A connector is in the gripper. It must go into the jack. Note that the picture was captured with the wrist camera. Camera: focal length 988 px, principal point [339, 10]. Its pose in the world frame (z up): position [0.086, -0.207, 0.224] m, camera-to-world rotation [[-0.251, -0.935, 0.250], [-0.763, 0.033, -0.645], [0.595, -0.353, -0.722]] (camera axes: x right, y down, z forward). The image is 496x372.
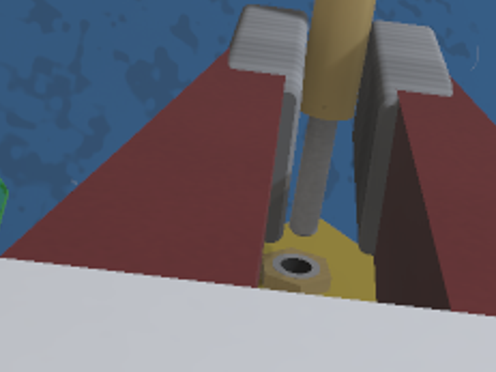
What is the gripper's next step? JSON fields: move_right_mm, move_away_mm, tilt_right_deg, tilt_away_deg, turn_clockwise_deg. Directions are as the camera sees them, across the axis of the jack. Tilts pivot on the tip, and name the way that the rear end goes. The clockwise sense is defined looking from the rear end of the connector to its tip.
{"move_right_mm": -0.1, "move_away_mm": 0.1, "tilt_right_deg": -1, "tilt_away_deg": -1, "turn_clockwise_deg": 0}
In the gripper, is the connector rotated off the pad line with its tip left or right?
left
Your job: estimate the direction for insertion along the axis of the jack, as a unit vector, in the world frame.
[-0.80, 0.00, -0.60]
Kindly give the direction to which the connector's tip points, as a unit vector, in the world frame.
[-0.80, 0.03, -0.60]
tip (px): [302, 232]
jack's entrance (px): [296, 265]
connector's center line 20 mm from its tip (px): [327, 96]
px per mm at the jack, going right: 7.1
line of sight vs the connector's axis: 64.7 degrees
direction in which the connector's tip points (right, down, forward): [-0.18, 0.96, 0.22]
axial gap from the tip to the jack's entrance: 5.3 mm
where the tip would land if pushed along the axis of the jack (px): [296, 266]
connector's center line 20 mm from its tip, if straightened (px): [324, 96]
